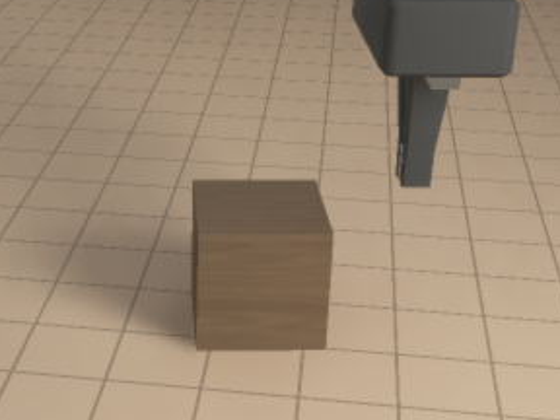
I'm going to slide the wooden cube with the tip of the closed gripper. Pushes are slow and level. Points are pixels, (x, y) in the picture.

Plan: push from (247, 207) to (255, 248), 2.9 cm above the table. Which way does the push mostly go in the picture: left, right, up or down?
down

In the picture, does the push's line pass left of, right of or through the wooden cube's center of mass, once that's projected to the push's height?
Through it

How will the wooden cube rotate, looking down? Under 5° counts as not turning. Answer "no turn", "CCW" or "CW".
no turn
